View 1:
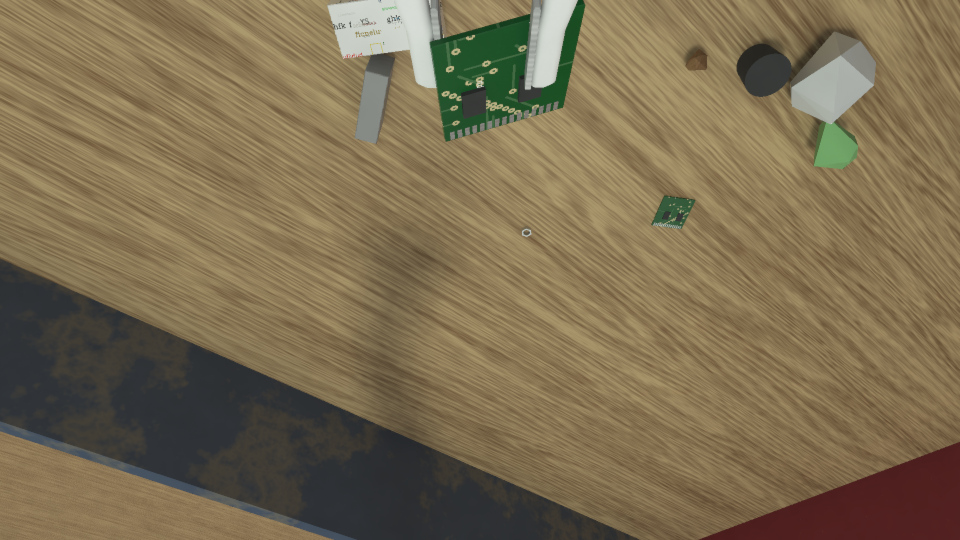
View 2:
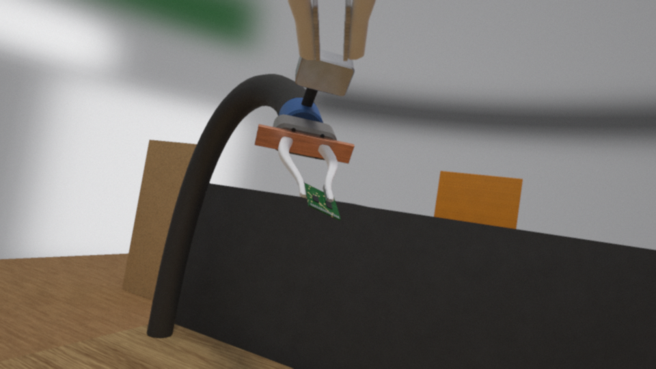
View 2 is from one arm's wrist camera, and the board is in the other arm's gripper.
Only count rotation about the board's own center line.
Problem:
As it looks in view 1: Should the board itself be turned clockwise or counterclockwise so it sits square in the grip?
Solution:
clockwise
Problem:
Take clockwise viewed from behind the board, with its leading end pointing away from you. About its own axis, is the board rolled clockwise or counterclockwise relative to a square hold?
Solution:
counterclockwise
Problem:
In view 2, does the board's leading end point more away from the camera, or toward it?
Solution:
toward
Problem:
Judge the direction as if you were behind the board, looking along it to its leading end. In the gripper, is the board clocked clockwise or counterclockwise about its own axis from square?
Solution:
counterclockwise
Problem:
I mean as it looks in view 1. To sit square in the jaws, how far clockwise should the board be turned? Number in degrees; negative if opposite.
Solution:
17.7
